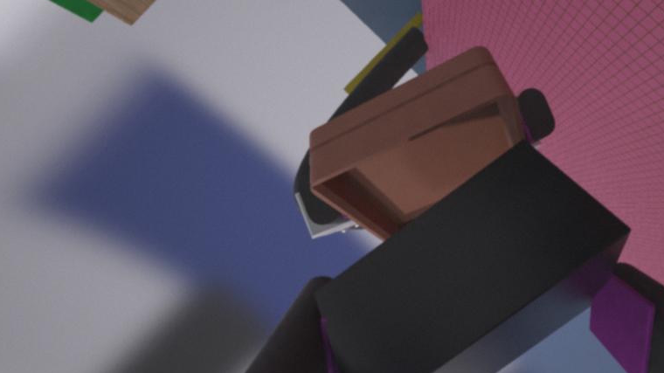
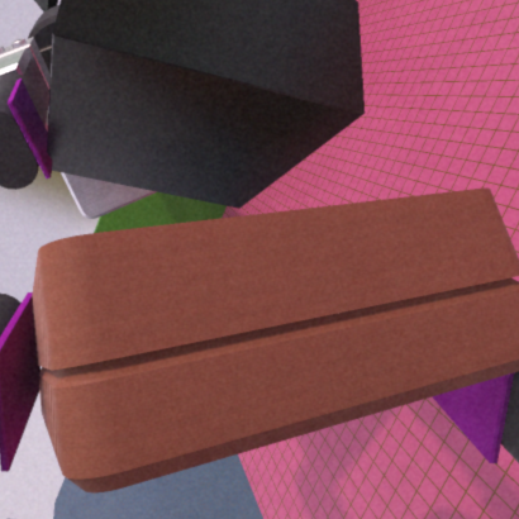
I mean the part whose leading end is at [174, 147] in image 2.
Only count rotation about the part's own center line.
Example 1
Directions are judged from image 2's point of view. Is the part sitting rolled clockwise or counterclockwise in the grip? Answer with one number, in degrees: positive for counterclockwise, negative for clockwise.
-23
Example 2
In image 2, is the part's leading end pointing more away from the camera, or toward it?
Toward
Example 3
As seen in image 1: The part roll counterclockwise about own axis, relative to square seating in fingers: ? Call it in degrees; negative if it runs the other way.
23
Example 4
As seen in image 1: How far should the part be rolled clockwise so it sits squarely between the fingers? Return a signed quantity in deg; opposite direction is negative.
23
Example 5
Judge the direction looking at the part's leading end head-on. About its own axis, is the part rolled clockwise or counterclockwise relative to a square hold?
Clockwise
